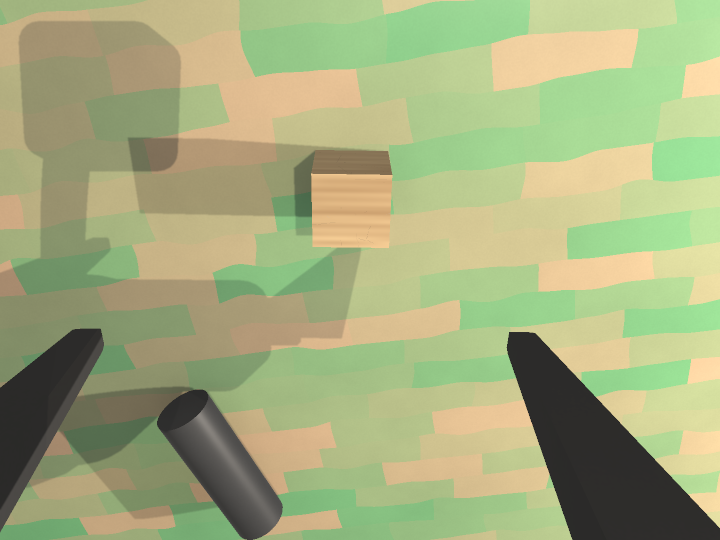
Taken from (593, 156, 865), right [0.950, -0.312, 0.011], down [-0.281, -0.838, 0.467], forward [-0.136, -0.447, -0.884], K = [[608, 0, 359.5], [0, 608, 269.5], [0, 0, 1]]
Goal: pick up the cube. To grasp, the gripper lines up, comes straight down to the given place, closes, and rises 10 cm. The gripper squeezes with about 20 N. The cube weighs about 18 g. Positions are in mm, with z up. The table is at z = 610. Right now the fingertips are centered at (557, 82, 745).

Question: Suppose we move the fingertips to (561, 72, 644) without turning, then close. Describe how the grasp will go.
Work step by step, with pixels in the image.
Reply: Open fingertips: (219, 208) and (464, 211)
Their height above the table: 34 mm
Way in: clear.
Between the pads: nothing. They close 2 mm short of it.
Answer: The fingers miss it, and close on air.

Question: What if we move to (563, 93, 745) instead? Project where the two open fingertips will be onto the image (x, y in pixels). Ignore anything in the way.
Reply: (102, 291) and (524, 294)

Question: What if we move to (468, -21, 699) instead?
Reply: (72, 536) and (314, 537)

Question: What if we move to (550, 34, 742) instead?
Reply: (170, 474) and (514, 476)

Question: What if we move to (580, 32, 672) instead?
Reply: (295, 315) and (550, 317)

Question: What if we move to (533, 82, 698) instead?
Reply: (86, 273) and (397, 276)
